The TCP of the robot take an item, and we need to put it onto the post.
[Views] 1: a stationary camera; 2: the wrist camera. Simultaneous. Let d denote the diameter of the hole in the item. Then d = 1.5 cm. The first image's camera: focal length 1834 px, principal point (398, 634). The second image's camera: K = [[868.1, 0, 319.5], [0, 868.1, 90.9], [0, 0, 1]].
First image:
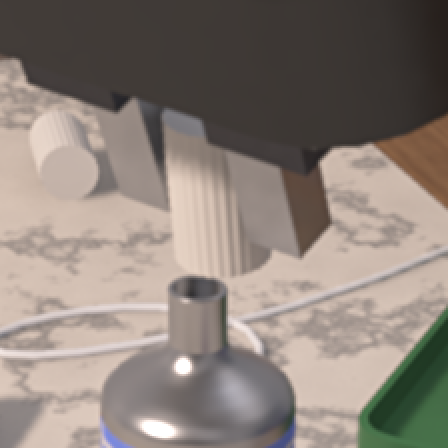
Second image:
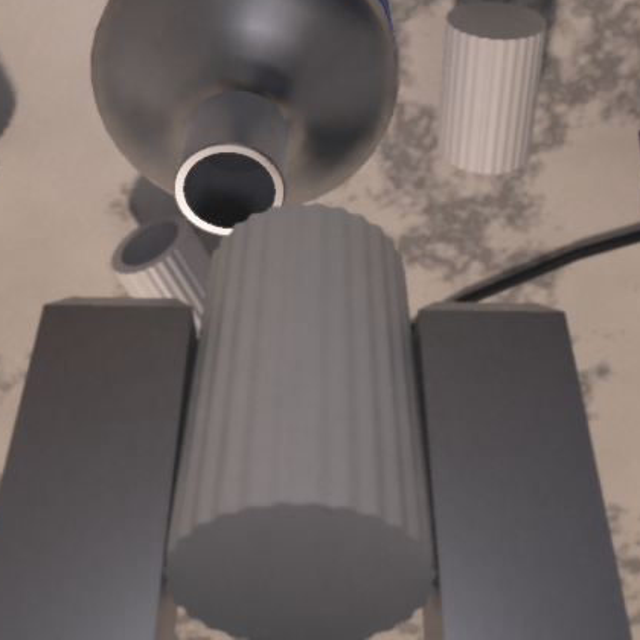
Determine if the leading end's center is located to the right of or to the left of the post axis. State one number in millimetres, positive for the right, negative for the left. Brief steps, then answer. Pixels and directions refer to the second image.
Leading end at (307, 277), post at (229, 191)
Gap along the axis ≈ 11.9 mm
Pushed straight on, it lands at (307, 210)
Its miss has a component of 79.7 px to the right
Scale that way ≈ 8.67 px/mm
Offset = 79.7 / 8.67 = 9.2 mm
Answer: 9.2
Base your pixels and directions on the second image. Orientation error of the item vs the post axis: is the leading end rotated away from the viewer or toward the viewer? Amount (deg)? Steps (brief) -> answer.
Leading end at (307, 277)
30 mm back along its center line: (299, 567)
If it were straight, that would be at (304, 545)
The difference has a component of 24.2 px away from the viewer
At about 8.57 px/mm, that's 24.2 / 8.57 = 2.8 mm
Its rear end leans asin(2.8 / 30) = 5° that way, so its leading end points toward the viewer
Answer: 5° toward
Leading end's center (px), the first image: (223, 253)
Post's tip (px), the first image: (197, 287)
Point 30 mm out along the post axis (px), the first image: (196, 155)
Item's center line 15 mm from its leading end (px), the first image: (219, 187)
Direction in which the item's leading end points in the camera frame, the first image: [0.00, 0.75, 0.66]
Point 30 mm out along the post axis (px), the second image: (198, 394)
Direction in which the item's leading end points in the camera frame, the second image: [0.01, -0.55, 0.84]
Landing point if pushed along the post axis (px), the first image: (223, 304)
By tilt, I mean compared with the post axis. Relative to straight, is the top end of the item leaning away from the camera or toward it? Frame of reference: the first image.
It leans 4 degrees toward the camera.
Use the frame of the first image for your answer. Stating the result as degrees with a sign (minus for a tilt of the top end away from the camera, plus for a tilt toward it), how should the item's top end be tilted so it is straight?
-4°
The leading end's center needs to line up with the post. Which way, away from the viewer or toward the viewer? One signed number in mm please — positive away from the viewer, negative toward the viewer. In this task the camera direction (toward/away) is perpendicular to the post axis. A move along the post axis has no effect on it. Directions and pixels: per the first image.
7.6
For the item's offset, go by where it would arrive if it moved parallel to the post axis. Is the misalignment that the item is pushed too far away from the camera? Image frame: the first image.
No
